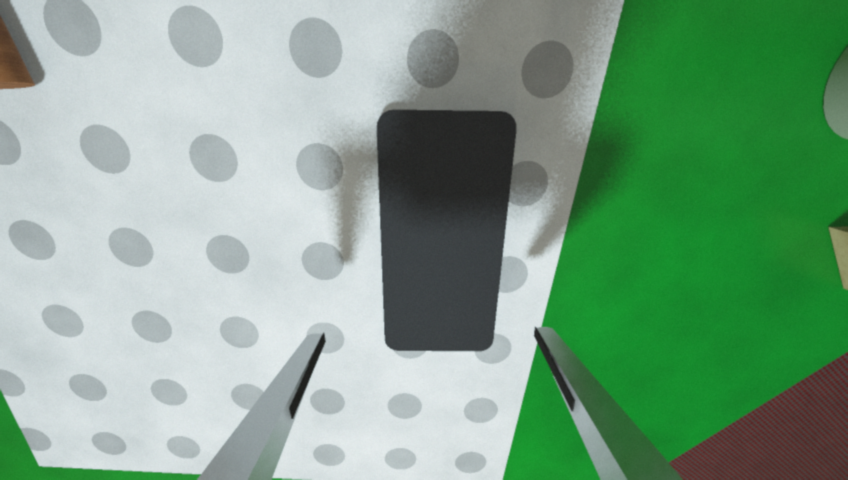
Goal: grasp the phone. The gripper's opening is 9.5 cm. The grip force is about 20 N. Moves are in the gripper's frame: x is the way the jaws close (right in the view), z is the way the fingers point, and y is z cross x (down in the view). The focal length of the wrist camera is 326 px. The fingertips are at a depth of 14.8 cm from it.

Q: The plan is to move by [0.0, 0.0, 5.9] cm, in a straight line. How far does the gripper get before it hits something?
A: About 4.6 cm

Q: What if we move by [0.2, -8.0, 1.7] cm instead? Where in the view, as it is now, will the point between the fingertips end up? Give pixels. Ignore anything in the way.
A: [427, 148]

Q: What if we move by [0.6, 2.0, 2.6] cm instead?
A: [441, 334]

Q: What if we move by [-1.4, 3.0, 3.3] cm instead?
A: [405, 341]

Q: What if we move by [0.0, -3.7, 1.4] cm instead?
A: [426, 246]
